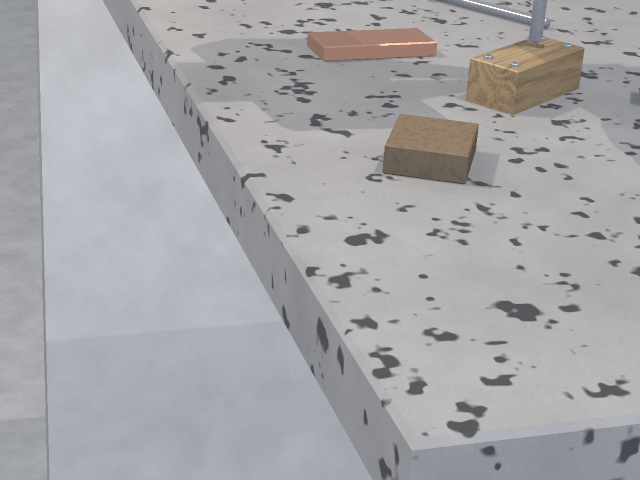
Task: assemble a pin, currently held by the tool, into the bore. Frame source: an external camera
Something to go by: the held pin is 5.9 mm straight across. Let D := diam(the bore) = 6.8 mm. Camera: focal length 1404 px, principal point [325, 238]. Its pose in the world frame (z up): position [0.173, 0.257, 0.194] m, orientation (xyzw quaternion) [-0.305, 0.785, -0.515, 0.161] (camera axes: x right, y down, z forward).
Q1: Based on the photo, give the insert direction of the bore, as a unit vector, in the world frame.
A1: [0.00, 0.00, -1.00]
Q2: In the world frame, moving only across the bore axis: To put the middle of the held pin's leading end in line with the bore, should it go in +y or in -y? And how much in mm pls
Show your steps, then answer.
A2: Move right ≈ 1.1 mm, along [-0.86, -0.51, 0.00]
Move away from the camera ≈ 0.9 mm, along [0.51, -0.86, 0.00]
y: 1.1 × -0.51 + 0.9 × -0.86 = -1.3 mm
=> 1.3 mm -y
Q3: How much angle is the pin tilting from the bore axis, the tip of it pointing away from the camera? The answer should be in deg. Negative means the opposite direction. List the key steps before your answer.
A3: Tip at [535, 43]
10 mm back along its center line: [537, 20]
If it were straight, that would be at [537, 20]
The difference has a component of 0.0 px away from the camera
At about 0.61 px/mm, that's 0.0 / 0.61 = 0.0 mm
Its back end leans asin(0.0 / 10) = 0° that way
=> 0
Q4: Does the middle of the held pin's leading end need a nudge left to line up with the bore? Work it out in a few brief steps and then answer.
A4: Tip at [535, 43], bore at [537, 45]
Gap along the axis ≈ 1.2 mm
Pushed straight in, it lands at [534, 45]
Its miss has a component of 2.5 px left
Scale that way ≈ 2.3 px/mm
Offset = 2.5 / 2.3 = 1.1 mm
=> no
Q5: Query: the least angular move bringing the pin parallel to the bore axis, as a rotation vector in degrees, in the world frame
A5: [0, 0, 0]
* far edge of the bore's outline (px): [537, 43]
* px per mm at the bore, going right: 2.3
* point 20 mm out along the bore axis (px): [543, 1]
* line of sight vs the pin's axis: 74 degrees
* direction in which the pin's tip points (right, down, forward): [-0.06, 0.91, 0.42]
